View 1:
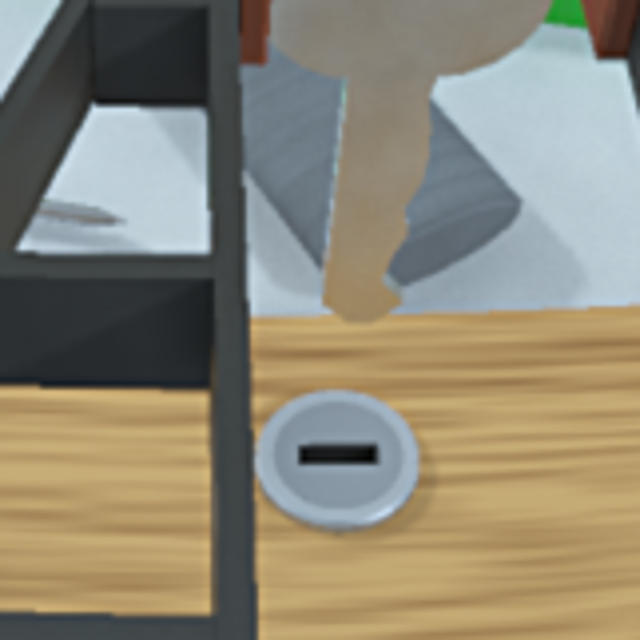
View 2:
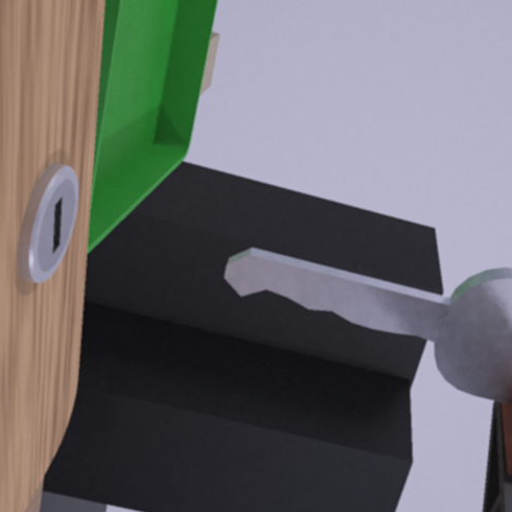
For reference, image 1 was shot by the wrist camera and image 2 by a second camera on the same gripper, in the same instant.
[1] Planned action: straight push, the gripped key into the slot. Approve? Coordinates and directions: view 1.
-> Yes. It's lined up and straight, so slide it straight in.
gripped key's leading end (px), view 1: (360, 314)
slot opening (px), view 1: (338, 454)
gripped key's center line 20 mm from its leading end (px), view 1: (379, 178)
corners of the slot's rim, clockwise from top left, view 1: (297, 444), (378, 443), (379, 464), (298, 466)
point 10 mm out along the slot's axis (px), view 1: (346, 403)
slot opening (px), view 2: (57, 225)
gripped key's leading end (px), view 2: (226, 267)
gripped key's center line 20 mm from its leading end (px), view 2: (355, 299)
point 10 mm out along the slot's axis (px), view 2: (125, 242)
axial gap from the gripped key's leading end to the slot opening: 25 mm
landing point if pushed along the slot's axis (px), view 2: (57, 225)
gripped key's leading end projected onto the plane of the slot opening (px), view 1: (338, 453)
